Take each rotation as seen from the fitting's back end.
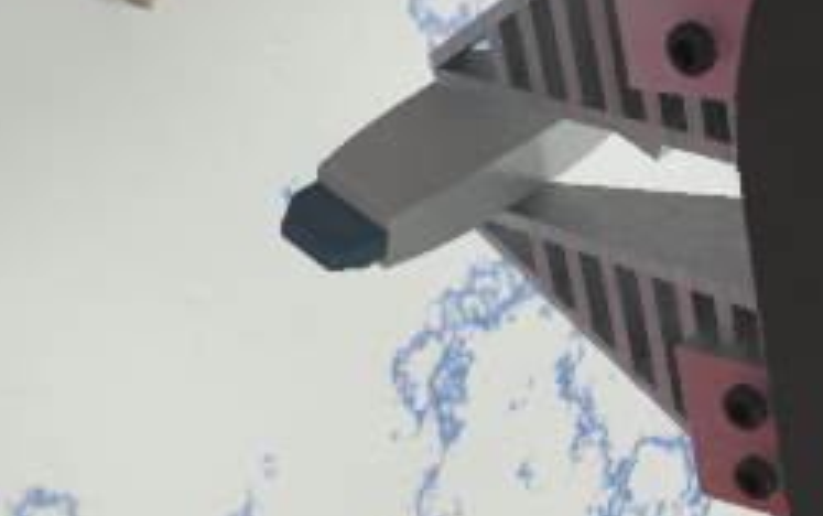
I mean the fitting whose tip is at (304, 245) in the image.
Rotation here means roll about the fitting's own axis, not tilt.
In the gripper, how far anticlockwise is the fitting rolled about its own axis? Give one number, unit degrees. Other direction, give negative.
26
